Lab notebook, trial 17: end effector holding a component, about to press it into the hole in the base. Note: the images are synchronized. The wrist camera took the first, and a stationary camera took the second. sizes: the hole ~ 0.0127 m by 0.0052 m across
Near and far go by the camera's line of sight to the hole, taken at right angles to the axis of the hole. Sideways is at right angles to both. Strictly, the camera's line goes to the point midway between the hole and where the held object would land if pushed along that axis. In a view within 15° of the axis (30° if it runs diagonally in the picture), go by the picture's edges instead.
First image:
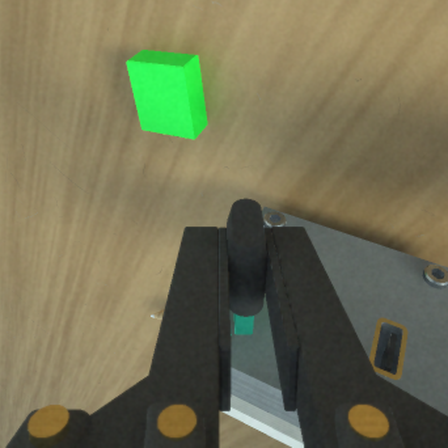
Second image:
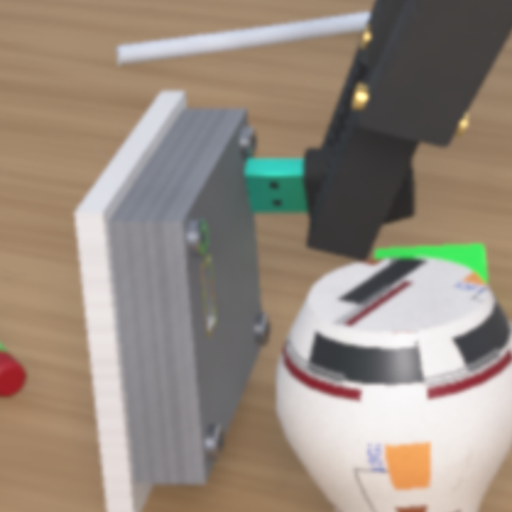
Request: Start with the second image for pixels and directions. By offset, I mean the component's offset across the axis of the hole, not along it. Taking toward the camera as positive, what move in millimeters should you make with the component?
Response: 29.4 mm

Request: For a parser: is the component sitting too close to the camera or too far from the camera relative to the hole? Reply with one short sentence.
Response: It is too far from the camera.

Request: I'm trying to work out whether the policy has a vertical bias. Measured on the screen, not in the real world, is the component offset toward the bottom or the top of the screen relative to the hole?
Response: Top

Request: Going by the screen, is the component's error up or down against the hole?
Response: The error is up on the screen.

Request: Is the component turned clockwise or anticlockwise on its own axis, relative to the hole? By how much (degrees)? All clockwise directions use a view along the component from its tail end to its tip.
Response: 25° anticlockwise

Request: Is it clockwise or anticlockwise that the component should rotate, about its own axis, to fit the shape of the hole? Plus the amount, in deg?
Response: 25° clockwise

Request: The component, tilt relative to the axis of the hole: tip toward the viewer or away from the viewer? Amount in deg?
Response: 1° toward
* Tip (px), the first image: (242, 313)
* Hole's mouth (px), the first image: (388, 347)
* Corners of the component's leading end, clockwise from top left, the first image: (233, 293), (249, 293), (252, 334), (234, 334)
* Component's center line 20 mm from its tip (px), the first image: (245, 261)
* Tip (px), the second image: (248, 185)
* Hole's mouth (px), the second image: (208, 295)
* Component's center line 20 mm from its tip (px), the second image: (347, 186)
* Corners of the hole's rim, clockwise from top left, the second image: (209, 258), (214, 320), (208, 332), (203, 270)
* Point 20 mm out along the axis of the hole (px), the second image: (315, 296)
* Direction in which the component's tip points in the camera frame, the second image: [-1.00, -0.01, 0.04]
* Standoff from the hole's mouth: 1.2 mm
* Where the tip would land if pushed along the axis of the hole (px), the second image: (243, 185)
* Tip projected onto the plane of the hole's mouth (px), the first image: (242, 315)
